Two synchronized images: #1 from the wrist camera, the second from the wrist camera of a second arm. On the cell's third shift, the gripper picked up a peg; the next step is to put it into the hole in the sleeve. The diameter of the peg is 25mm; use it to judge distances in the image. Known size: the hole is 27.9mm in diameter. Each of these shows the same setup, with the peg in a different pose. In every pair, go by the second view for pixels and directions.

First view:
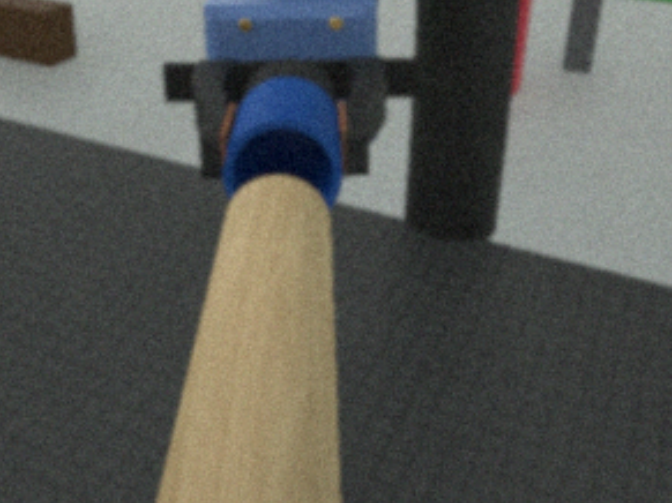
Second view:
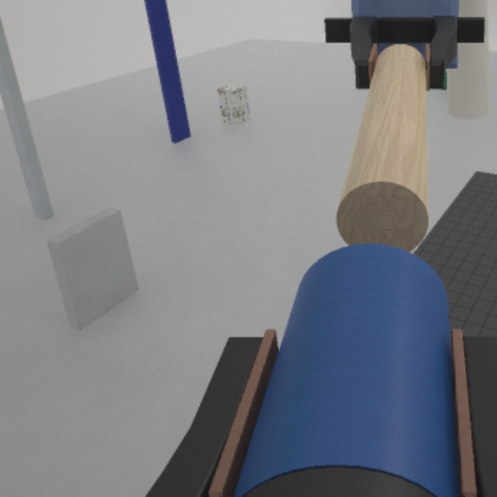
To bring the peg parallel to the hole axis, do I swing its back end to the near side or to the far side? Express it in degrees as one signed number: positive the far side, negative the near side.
0

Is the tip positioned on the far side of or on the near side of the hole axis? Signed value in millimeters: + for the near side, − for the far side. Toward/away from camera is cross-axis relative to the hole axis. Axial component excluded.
0.0

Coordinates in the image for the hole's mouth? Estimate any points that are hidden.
(372, 305)

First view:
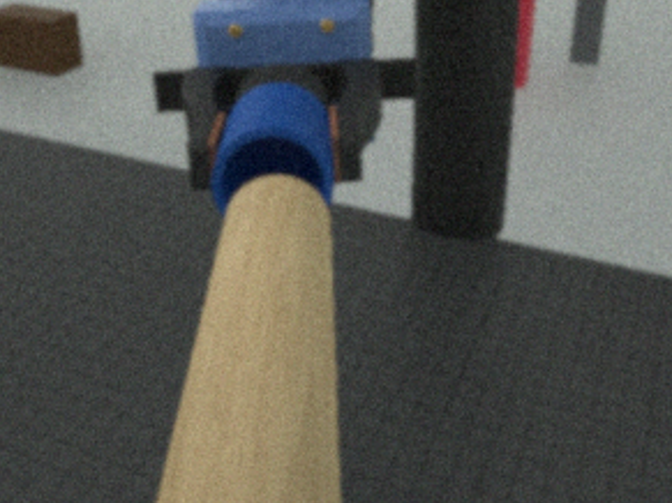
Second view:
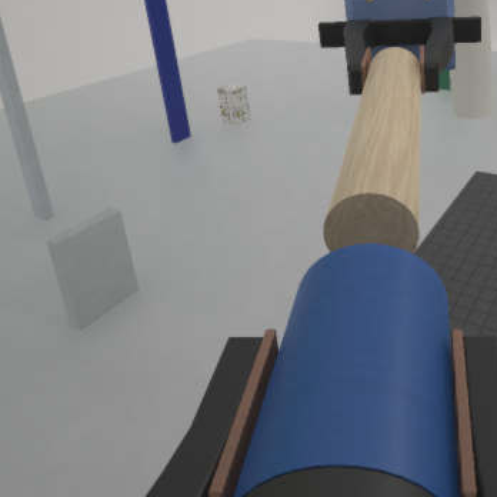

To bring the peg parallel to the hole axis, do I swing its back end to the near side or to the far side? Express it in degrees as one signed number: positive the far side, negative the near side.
0

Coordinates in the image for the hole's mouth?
(372, 305)

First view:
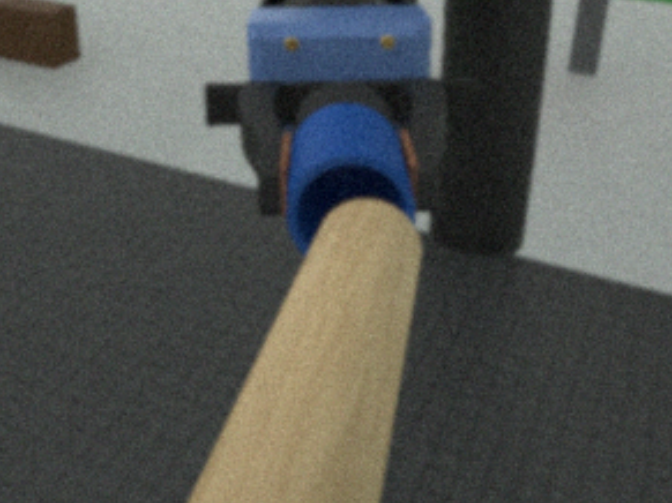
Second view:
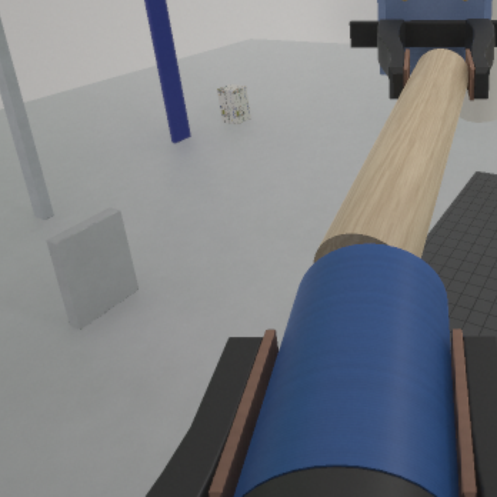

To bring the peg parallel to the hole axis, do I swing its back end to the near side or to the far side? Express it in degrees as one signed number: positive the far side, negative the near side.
5

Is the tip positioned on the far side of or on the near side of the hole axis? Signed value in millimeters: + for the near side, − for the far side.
-3.3

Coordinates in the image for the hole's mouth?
(372, 305)

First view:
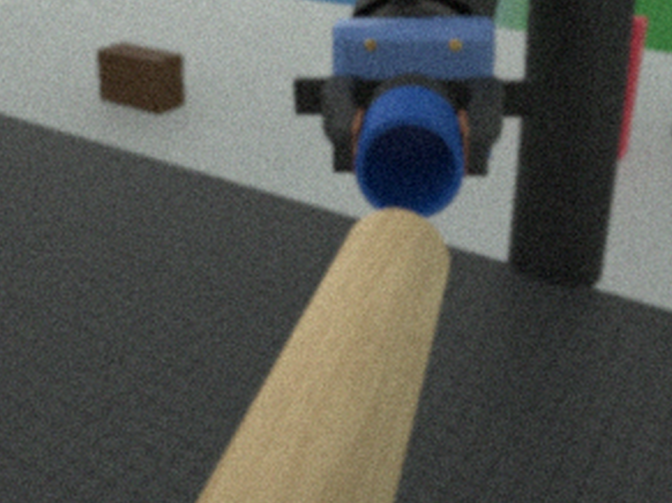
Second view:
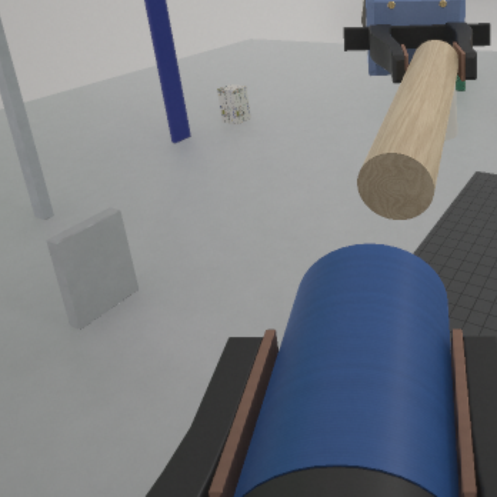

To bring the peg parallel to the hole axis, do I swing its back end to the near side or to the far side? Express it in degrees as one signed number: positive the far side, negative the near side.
1

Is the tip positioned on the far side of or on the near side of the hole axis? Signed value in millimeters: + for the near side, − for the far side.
-4.7

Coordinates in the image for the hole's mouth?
(372, 305)
